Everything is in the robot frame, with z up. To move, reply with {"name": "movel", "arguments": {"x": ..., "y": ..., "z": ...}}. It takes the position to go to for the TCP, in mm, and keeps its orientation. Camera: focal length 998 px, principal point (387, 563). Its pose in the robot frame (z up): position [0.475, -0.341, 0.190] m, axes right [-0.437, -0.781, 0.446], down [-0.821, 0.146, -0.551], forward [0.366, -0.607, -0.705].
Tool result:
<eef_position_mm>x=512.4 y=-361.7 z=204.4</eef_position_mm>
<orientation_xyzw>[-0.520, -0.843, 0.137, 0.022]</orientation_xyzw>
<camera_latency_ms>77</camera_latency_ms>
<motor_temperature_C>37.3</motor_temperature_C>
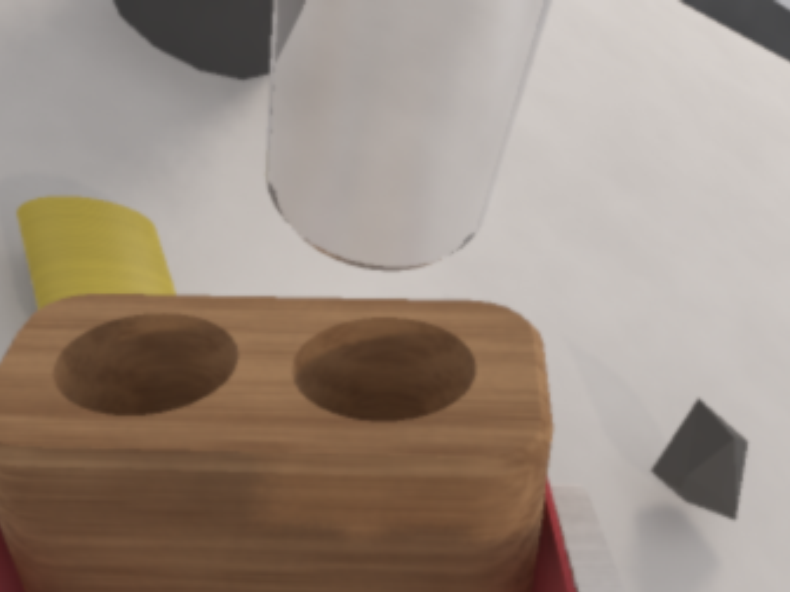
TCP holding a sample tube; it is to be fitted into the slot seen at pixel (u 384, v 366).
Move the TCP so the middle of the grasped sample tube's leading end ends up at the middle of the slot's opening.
{"name": "movel", "arguments": {"x": 512.4, "y": -370.4, "z": 190.1}}

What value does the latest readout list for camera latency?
77 ms
